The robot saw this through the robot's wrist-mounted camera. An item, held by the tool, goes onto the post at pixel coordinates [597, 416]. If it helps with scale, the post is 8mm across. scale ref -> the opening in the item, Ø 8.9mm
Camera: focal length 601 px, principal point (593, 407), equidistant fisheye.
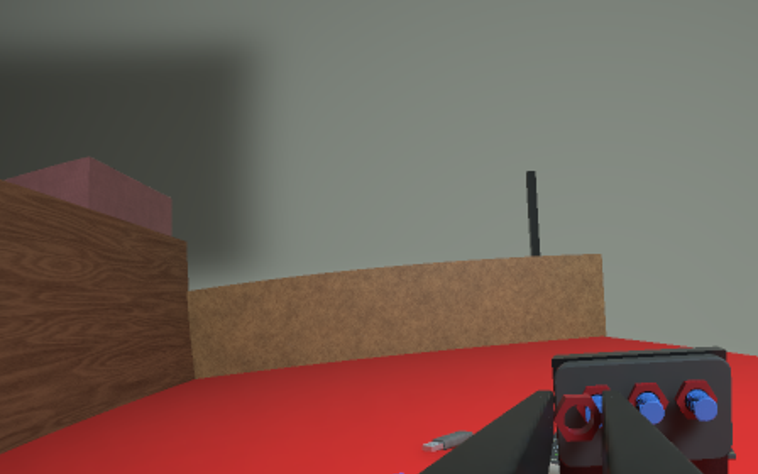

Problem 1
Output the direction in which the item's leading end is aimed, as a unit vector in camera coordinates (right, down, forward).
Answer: [-0.17, -0.18, 0.97]
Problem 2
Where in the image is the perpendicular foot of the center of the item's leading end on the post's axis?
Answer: (597, 422)
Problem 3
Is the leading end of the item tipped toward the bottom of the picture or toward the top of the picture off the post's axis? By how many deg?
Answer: 0 degrees
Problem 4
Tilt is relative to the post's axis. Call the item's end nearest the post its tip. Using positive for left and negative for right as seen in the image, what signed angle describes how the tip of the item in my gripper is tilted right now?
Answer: 10°
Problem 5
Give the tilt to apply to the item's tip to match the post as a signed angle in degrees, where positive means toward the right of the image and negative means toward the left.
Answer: +10°
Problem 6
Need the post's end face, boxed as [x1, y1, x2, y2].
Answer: [585, 404, 609, 428]
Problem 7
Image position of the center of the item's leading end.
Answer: (575, 415)
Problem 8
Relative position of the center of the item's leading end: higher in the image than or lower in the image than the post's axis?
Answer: Higher
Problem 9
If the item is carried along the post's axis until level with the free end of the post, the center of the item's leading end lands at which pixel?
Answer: (576, 409)
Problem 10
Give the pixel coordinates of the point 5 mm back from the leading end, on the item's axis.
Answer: (578, 418)
